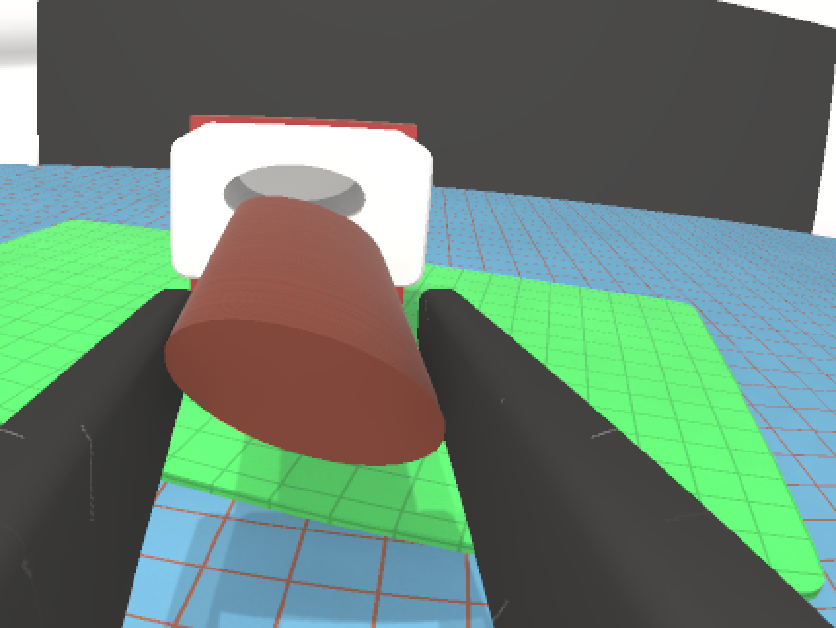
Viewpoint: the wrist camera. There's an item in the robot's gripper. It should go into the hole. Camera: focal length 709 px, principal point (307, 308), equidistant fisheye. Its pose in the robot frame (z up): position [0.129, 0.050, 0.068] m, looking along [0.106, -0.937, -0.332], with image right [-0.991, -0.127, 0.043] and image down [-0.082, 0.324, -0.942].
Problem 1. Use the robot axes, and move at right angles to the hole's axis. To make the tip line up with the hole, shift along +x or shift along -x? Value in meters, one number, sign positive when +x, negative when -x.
0.004

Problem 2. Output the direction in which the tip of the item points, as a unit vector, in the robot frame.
[0.12, -0.99, -0.01]

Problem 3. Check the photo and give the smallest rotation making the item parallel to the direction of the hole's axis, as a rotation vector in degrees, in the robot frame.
[0, 0, 0]
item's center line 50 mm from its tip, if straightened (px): (309, 298)
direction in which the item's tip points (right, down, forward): [0.00, -0.32, 0.95]
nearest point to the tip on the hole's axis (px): (292, 215)

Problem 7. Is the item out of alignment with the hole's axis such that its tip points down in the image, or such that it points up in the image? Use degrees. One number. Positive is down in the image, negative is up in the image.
0
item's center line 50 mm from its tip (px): (308, 296)

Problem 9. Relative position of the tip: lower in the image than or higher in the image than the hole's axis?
lower

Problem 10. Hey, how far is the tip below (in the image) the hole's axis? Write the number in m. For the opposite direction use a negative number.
0.006
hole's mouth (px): (294, 196)
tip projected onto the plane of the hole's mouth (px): (308, 216)

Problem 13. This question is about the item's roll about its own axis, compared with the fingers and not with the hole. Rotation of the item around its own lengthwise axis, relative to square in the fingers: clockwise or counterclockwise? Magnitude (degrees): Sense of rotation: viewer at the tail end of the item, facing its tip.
clockwise, 21°
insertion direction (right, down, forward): [0.00, -0.33, 0.94]
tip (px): (308, 238)

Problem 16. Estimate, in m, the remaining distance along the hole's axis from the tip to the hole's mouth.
Can't tell exactly from nearly end-on: probably 0.016 to 0.038 m. A side view would help.

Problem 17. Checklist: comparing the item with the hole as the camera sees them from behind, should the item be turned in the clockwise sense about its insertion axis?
No

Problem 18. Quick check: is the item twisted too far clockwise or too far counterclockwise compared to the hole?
clockwise
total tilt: 0°
